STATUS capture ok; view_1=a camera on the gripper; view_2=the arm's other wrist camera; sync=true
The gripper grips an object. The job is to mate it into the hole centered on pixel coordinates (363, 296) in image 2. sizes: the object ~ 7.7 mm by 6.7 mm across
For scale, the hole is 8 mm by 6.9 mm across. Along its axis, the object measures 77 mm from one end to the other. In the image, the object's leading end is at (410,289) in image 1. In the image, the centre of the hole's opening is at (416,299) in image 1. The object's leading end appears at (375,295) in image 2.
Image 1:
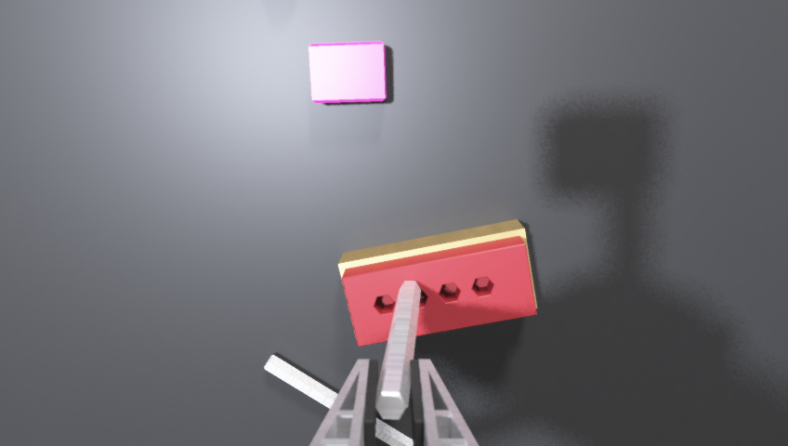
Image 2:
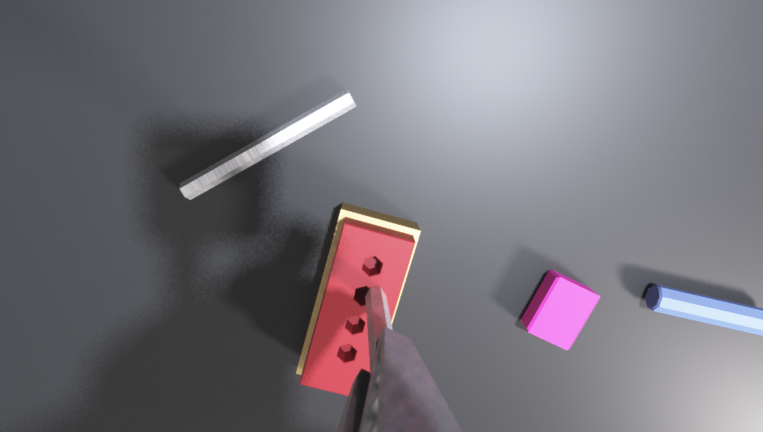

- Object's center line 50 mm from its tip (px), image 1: (399,351)
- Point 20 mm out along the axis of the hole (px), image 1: (417,321)
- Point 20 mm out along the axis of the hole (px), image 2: (362,317)
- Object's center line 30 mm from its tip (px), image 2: (379,324)
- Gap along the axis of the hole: 0 mm
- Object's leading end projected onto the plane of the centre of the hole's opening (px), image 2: (375,295)
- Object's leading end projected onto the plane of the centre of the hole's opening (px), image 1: (410,288)
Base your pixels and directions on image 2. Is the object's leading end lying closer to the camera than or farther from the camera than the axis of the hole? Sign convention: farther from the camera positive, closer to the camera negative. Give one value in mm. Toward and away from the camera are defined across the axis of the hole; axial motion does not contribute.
0
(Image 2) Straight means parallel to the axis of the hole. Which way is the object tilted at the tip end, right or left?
Left
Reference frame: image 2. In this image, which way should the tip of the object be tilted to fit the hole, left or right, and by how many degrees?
Right, 2 degrees
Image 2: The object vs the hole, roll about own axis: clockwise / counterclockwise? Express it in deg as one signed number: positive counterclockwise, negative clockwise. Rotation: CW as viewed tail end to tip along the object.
-12
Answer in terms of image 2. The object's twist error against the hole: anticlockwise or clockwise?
The twist error is clockwise.
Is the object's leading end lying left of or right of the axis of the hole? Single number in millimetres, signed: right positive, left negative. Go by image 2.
5
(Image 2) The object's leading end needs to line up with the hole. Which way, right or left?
Left
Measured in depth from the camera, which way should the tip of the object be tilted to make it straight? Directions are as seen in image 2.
Toward the camera
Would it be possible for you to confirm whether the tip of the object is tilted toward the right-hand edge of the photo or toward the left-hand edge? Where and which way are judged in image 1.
It is tilted toward the right-hand edge.
